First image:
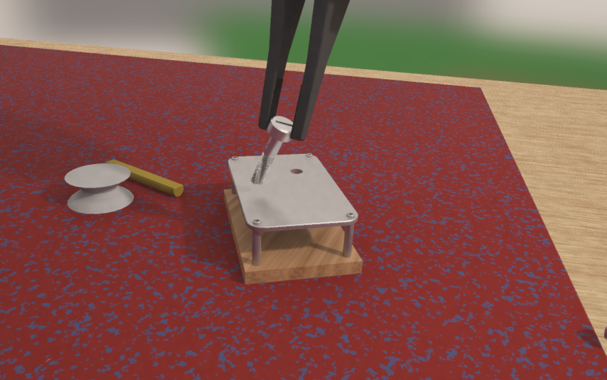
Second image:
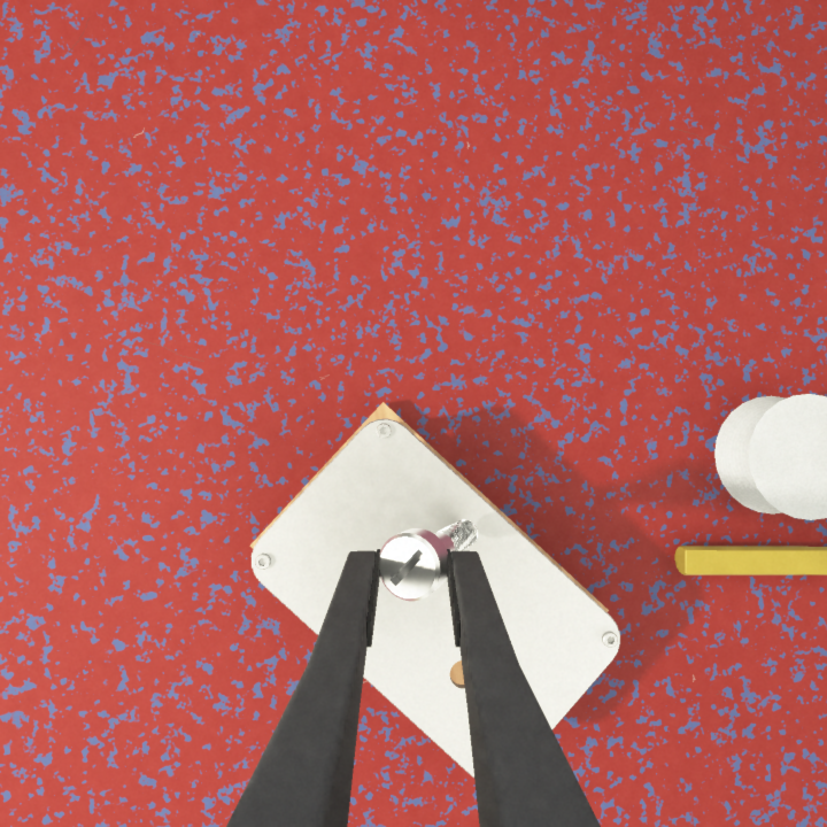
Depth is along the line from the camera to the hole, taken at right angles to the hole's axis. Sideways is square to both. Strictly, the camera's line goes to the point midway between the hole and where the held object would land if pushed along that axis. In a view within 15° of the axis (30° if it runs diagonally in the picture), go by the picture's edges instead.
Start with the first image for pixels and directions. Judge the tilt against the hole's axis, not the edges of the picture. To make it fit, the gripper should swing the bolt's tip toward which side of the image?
Right
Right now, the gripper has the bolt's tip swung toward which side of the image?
Left
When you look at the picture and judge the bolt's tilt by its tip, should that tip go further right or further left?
The tip should go further right.
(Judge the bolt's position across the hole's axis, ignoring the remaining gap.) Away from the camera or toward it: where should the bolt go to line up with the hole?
Away from it
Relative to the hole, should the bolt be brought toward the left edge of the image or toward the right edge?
It should be brought toward the right edge.
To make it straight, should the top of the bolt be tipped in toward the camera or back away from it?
It should be tipped 14 degrees back away from the camera.
